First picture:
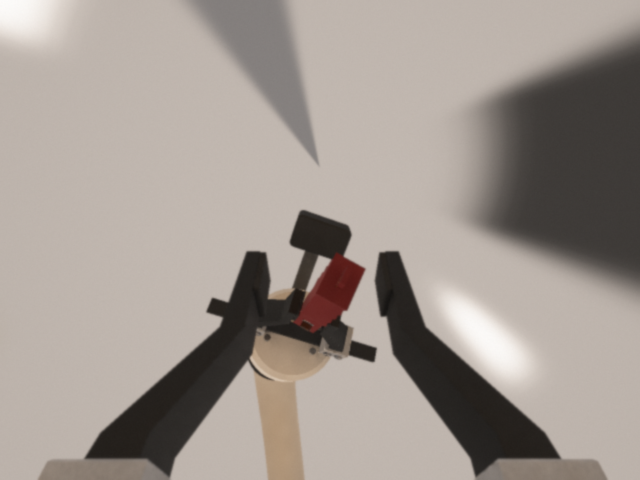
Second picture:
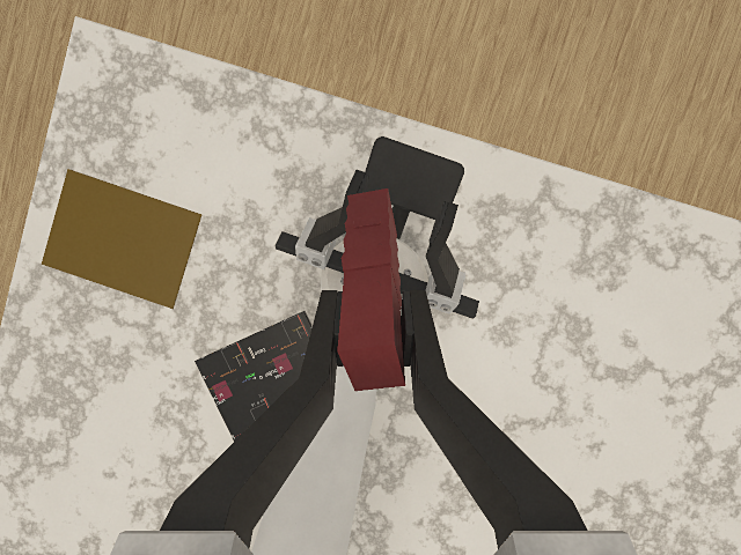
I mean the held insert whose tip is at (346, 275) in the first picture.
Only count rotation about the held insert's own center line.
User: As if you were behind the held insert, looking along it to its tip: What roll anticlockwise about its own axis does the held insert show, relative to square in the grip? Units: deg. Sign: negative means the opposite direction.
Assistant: 11

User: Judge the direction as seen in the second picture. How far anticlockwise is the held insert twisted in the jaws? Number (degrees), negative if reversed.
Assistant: 11
